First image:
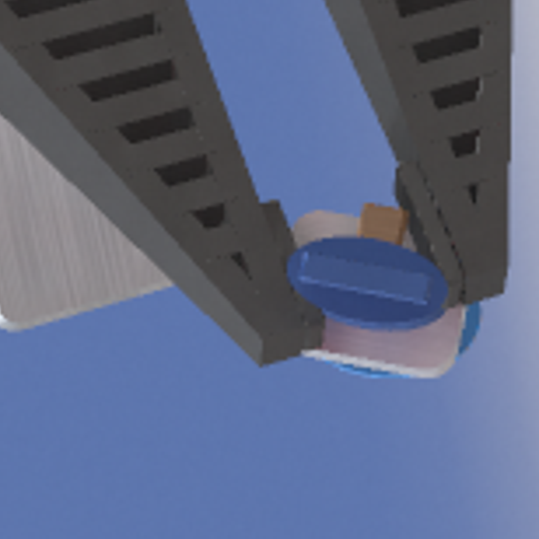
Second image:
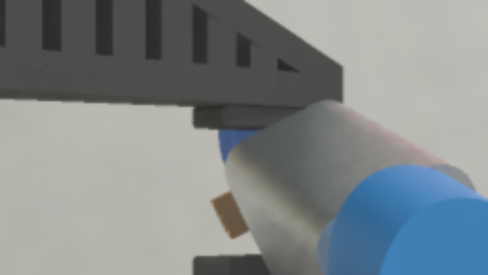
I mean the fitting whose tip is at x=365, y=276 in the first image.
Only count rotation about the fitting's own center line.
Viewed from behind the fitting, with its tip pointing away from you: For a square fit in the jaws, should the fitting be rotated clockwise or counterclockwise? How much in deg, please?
28 degrees clockwise
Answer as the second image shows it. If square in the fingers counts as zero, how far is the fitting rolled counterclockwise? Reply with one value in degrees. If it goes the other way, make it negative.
28
